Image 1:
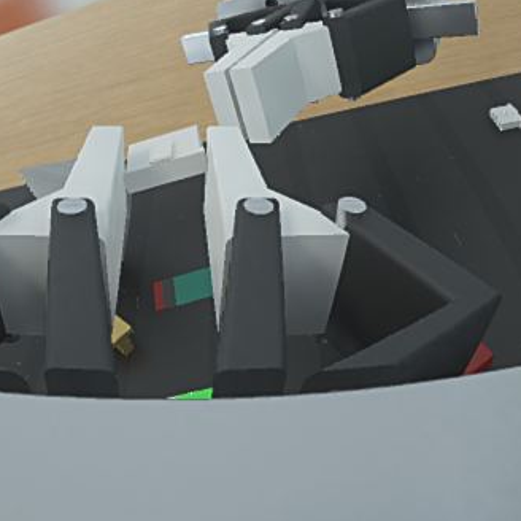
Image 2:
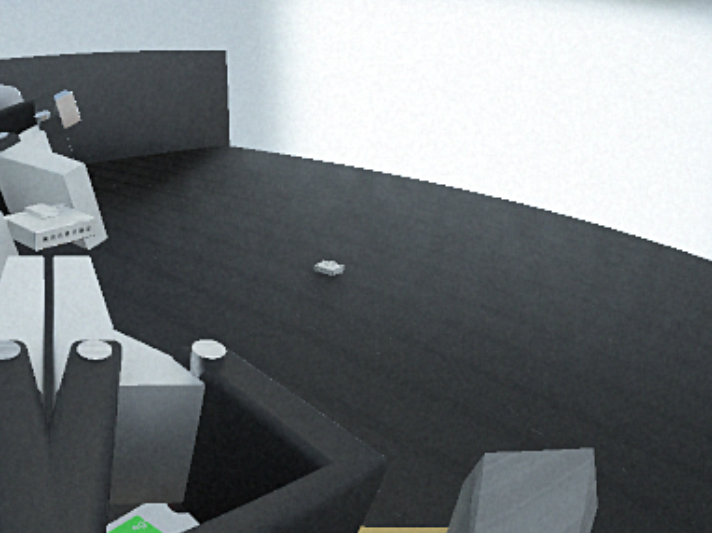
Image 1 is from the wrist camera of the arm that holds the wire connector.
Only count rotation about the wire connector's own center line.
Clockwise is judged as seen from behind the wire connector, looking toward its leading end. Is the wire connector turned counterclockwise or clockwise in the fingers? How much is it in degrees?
18° counterclockwise
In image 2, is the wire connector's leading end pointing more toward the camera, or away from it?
Toward
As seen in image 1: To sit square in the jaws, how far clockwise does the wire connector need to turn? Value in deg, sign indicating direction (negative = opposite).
18
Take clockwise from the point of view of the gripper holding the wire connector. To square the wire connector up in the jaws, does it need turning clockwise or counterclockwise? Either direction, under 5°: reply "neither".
Clockwise
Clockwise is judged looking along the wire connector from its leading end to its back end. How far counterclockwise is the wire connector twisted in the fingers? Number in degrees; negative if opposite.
-18
